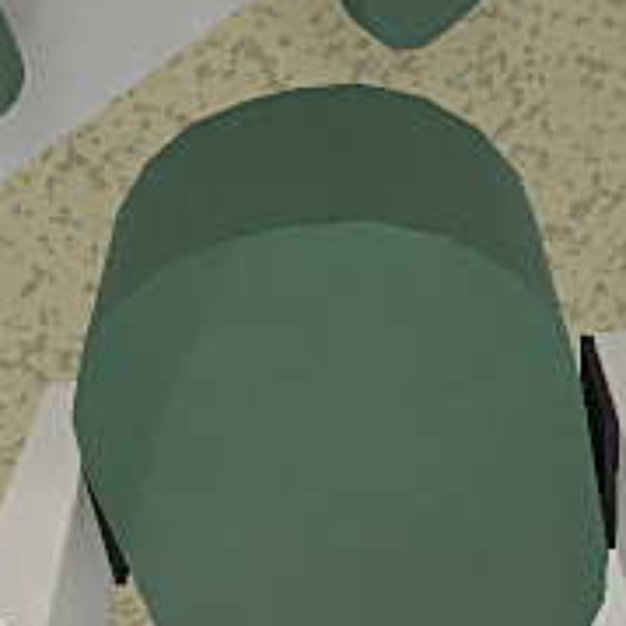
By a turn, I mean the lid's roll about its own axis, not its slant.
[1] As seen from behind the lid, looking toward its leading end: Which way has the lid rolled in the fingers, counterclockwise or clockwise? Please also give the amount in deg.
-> 7° counterclockwise

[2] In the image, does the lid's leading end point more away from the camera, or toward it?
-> away
